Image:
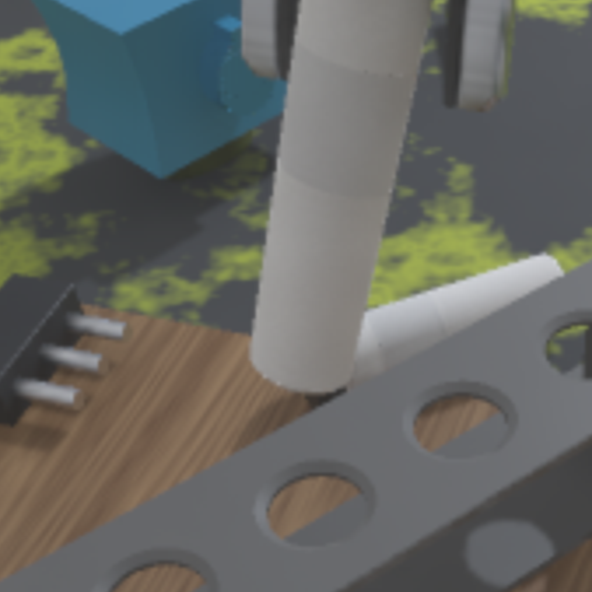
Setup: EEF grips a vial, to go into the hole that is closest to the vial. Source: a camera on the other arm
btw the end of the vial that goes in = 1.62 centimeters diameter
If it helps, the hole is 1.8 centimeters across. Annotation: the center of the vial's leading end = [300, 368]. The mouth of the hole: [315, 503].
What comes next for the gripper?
Tilt the vial's rear end 19.1° to the left and 7.3° toward the viewer, pivoting on its tip. Shift the vial 2 mm to the left and 3 mm toward the viewer. Then guide it straight in.
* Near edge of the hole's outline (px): [323, 541]
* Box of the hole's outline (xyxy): [265, 467, 365, 542]
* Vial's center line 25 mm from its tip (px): [327, 216]
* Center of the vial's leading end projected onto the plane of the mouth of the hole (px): [324, 487]
